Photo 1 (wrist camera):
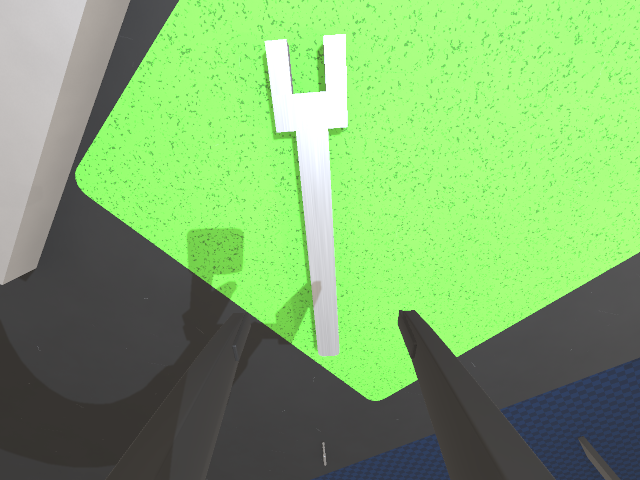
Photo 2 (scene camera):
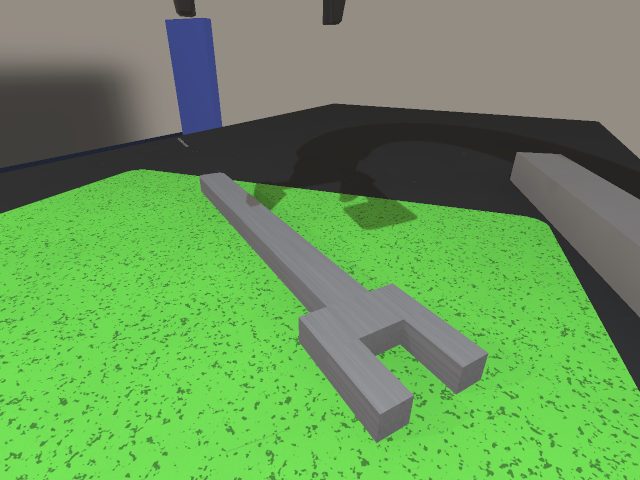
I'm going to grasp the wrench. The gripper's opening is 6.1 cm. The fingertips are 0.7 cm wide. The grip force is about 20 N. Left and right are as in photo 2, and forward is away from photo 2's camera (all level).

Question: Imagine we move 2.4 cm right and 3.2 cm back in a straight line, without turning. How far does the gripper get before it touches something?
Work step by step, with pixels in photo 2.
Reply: Path of the gripper's tip: [265, 20] to [319, 13]
Height above the table: 12.0 cm to 12.0 cm
Nothing is in the way.
Answer: All the way
